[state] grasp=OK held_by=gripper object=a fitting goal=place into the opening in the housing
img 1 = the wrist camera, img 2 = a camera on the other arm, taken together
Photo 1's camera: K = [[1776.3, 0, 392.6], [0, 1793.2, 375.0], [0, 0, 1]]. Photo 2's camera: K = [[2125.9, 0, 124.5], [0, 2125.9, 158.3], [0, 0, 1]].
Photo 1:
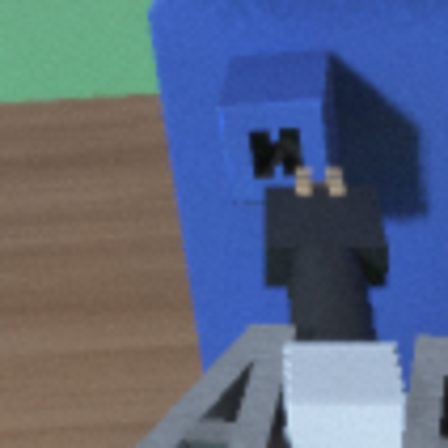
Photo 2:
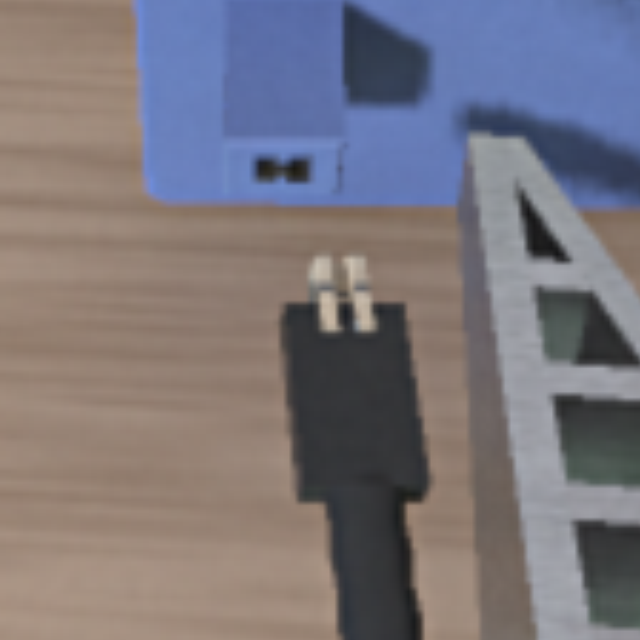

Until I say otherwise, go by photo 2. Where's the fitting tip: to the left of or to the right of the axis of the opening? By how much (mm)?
Right, 5.3 mm
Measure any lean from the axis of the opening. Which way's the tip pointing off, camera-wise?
Away from the camera.
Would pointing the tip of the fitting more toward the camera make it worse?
No
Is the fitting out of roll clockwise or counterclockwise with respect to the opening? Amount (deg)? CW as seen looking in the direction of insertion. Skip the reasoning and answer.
Clockwise, 7°
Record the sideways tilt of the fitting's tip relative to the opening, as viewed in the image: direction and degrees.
Left, 5°
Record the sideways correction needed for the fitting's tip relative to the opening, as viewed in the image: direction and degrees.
Right, 5°
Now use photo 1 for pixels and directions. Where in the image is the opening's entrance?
(276, 153)
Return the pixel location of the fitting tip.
(317, 188)
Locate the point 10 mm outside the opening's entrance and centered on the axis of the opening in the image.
(271, 188)
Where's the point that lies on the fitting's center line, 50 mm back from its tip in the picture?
(337, 367)
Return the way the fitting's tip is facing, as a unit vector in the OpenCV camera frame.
[-0.07, -0.41, 0.91]
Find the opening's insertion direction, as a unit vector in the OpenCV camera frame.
[0.01, -0.50, 0.87]
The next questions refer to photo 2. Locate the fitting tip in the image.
(335, 266)
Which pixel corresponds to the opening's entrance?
(282, 170)
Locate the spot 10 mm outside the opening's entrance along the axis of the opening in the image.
(282, 257)
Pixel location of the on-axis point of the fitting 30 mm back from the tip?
(369, 539)
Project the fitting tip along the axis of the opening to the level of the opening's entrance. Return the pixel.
(333, 171)
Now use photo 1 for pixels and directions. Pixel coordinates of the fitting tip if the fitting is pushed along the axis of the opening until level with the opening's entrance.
(321, 150)
